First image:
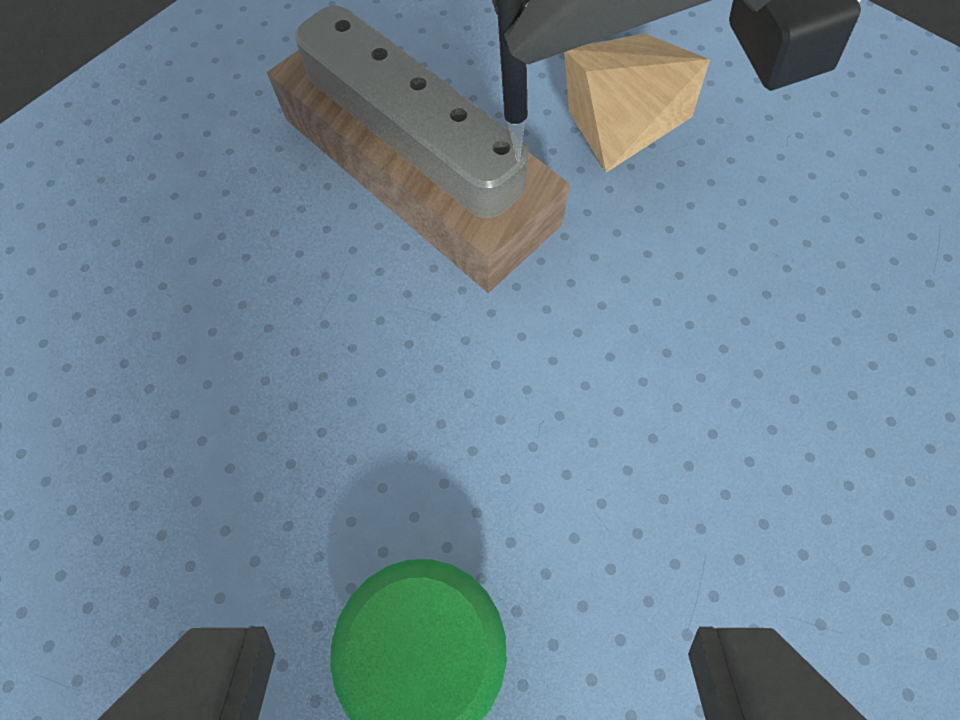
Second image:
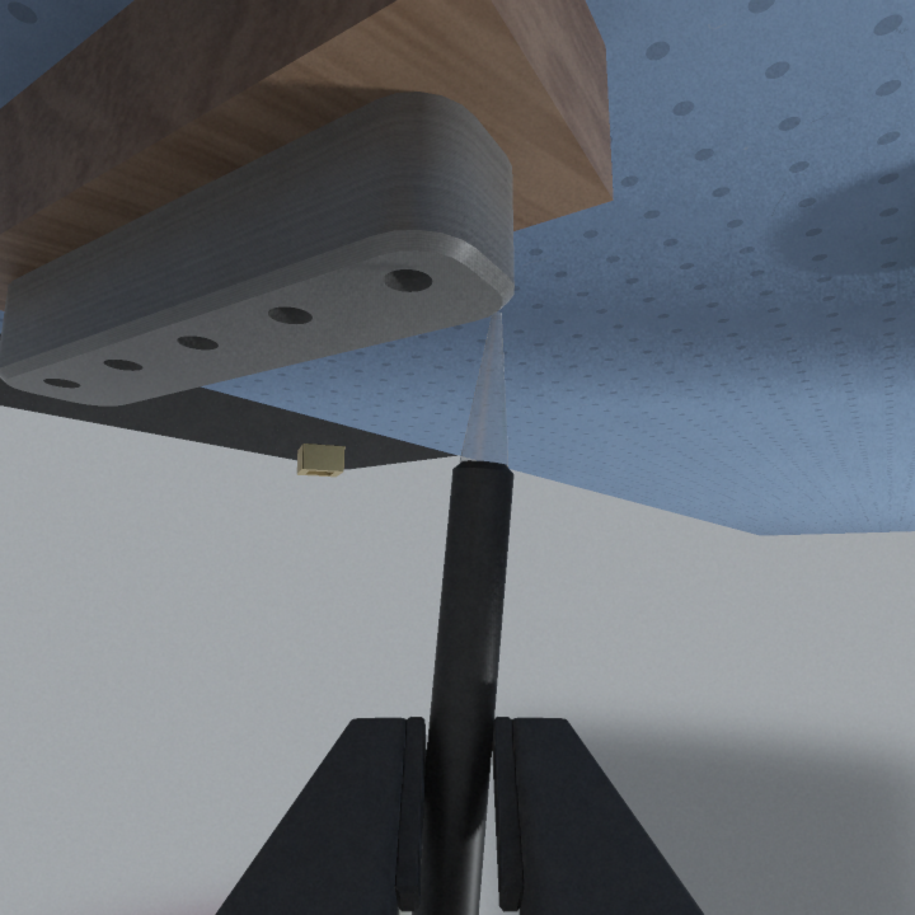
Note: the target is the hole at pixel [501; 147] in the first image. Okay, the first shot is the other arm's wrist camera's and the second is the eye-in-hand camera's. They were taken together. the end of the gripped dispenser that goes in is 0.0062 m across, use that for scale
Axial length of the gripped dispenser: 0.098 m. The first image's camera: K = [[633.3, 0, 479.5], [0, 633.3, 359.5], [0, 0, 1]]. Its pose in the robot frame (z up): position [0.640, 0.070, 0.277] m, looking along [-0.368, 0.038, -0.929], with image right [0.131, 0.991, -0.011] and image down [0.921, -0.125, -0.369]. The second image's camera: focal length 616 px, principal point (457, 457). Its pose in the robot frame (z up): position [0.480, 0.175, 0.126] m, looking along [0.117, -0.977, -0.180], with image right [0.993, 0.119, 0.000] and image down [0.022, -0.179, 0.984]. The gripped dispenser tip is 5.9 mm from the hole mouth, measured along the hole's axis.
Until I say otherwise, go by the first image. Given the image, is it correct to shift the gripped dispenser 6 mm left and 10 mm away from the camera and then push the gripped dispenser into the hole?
Not yet. Tilt the gripped dispenser's back end 4.5° right and 4.0° toward the camera, pivoting on its tip. Then make that move, and slide it straight in.
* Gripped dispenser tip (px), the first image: (518, 160)
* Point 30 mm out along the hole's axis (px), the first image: (503, 85)
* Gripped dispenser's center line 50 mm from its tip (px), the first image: (512, 34)
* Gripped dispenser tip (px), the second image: (497, 313)
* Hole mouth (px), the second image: (408, 281)
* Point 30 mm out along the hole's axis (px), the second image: (404, 501)
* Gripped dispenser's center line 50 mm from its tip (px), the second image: (462, 715)
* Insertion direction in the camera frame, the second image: [0.00, -0.98, 0.18]
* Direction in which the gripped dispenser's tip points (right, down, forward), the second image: [0.09, -0.99, 0.13]
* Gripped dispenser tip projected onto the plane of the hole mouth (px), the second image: (496, 271)
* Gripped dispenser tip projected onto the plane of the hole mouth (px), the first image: (517, 171)
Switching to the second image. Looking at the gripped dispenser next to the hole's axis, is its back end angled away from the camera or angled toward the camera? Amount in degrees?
Away, 3.2°
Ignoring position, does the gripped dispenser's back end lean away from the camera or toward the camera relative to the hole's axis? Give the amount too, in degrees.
Away, 3.2°
